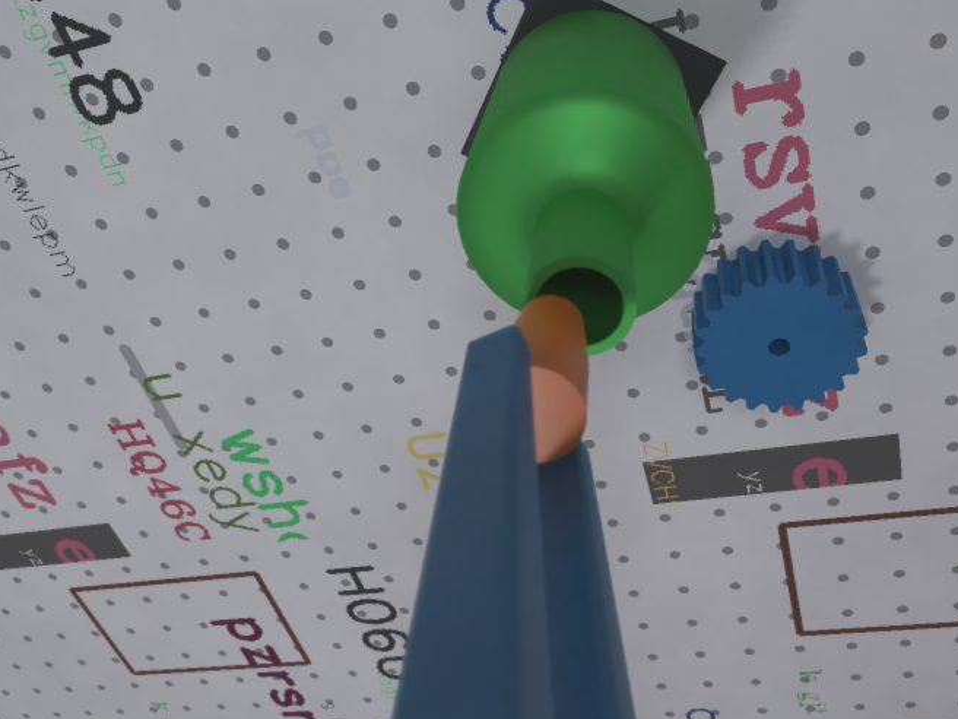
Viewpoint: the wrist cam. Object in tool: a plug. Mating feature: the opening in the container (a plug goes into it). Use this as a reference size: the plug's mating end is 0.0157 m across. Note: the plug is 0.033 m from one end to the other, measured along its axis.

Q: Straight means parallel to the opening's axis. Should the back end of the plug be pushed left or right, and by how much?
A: Right, 2°
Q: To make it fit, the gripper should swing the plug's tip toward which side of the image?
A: Left
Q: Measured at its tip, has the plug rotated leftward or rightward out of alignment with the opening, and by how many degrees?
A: Rightward, 2°
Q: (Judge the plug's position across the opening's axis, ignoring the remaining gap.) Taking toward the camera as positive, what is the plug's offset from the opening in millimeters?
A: -3.2 mm
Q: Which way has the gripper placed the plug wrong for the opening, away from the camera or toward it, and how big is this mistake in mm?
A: Away from the camera, 3.2 mm.
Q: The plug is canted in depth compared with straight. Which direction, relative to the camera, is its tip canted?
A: Away from the camera
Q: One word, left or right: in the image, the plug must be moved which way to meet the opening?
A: right
